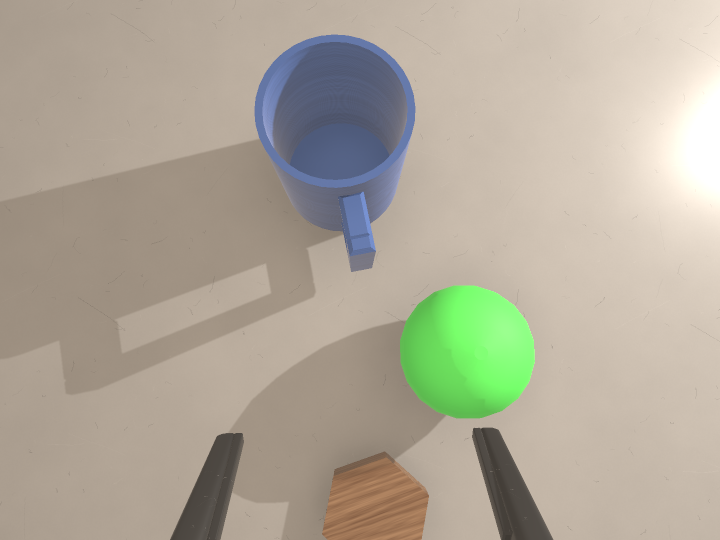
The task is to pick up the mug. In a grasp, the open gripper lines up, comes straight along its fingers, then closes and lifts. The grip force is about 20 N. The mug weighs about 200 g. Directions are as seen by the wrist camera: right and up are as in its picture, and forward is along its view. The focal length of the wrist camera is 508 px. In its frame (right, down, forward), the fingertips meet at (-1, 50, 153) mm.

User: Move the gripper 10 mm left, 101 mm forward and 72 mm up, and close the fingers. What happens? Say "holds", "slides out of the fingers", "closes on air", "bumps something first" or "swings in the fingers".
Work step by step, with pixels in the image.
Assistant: Open fingertips: (270, 226) and (407, 223)
Their height above the table: 53 mm
Way in: clear.
The fingers overlap it by 32 mm from their tips.
Width at the pads: 11 mm
Once gripped, the pads press on it head-on.
Weight: about 200 g
Center of mass: (341, 163)
The pads can hold that.
Answer: holds

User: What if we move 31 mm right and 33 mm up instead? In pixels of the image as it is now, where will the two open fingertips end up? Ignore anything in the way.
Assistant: (346, 328) and (574, 324)

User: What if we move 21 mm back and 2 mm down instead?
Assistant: (225, 470) and (490, 464)

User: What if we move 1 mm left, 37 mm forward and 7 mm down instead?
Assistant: (264, 423) and (448, 419)

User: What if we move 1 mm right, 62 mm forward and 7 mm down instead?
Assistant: (280, 405) and (443, 402)

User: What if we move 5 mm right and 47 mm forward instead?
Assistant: (282, 397) and (457, 394)

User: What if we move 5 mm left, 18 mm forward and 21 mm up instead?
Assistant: (242, 357) and (447, 353)

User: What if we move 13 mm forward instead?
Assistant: (252, 424) and (463, 419)
